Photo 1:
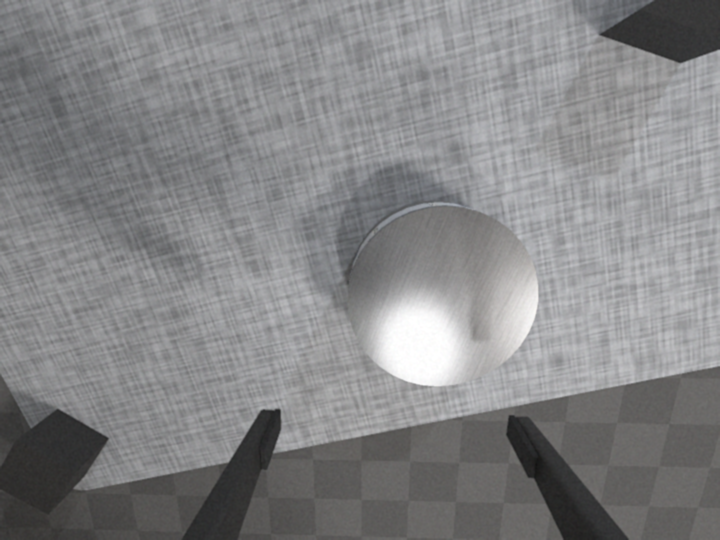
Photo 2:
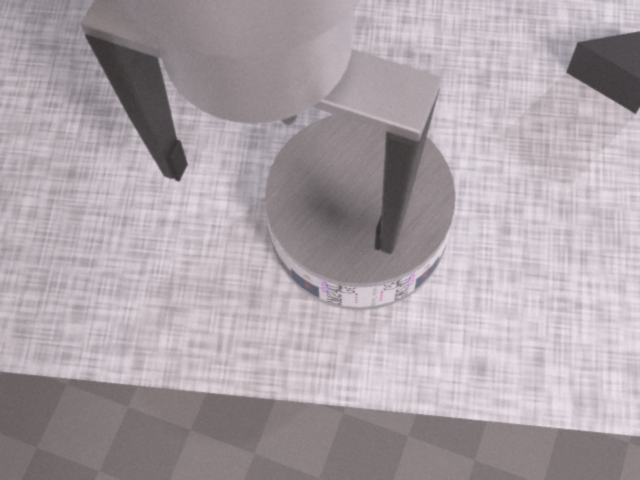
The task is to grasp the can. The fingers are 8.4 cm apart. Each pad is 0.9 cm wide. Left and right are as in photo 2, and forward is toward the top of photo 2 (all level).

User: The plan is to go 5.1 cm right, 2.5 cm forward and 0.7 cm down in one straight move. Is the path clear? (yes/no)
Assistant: yes
